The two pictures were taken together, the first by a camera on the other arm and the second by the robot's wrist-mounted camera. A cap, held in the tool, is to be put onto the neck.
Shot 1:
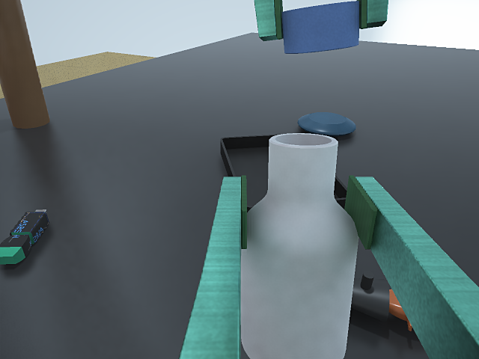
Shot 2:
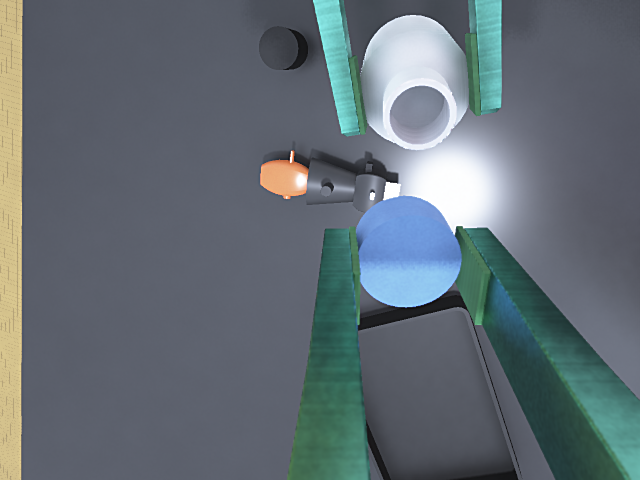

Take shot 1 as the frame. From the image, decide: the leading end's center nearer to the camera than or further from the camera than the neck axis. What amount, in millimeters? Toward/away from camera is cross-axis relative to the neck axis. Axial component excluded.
Further, 27.8 mm

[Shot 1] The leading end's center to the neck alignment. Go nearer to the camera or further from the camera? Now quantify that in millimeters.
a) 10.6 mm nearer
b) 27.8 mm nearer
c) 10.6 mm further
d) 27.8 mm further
b

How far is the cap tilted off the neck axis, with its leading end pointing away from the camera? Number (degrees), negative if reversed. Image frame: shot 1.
5.3

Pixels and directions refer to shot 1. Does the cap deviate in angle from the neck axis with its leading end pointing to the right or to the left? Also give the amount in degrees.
Right, 5.9°

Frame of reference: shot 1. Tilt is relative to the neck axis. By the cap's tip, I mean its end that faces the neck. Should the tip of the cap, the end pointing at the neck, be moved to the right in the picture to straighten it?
No

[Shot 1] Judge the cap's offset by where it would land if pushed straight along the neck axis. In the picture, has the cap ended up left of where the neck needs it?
No

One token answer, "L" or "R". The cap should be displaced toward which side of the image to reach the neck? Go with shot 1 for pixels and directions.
L
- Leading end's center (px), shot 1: (320, 49)
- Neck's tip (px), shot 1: (303, 139)
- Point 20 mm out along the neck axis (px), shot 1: (306, 76)
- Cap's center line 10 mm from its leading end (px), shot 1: (319, 20)
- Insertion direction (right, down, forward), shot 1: [0.00, 0.95, 0.31]
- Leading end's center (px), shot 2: (401, 239)
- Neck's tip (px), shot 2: (419, 116)
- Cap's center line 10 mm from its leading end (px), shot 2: (406, 255)
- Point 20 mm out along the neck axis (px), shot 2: (423, 136)
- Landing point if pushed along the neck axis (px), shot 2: (399, 196)
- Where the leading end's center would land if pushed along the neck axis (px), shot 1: (315, 125)

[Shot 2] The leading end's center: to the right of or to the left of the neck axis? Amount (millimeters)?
Left, 9.1 mm

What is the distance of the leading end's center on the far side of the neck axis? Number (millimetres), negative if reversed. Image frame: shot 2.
26.6

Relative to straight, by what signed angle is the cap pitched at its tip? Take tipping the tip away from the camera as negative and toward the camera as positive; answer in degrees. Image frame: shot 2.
-4.2°
